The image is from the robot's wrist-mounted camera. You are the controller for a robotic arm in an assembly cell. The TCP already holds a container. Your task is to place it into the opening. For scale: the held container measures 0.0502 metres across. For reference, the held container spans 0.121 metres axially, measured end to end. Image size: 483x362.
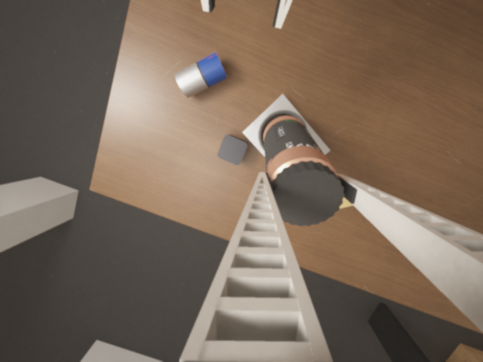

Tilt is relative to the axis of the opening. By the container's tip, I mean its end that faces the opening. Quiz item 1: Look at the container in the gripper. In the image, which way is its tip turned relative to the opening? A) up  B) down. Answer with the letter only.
A
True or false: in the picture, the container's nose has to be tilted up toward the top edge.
False
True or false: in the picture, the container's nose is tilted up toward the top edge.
True
